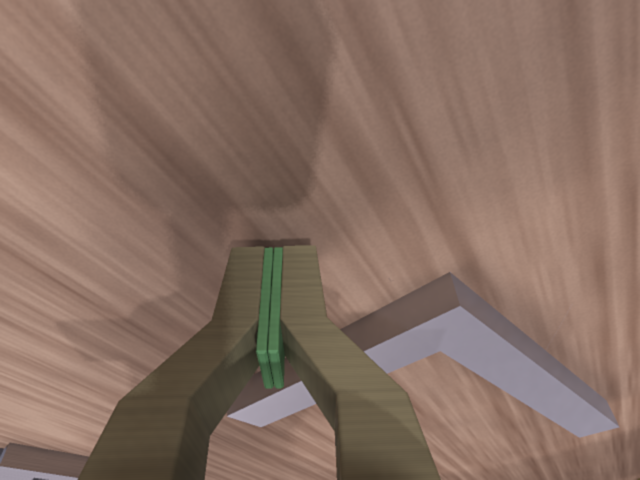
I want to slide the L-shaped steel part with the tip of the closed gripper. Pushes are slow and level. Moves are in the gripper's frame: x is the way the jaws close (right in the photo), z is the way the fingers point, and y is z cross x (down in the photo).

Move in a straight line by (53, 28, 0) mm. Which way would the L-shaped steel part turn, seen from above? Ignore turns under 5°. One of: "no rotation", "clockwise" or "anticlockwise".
clockwise
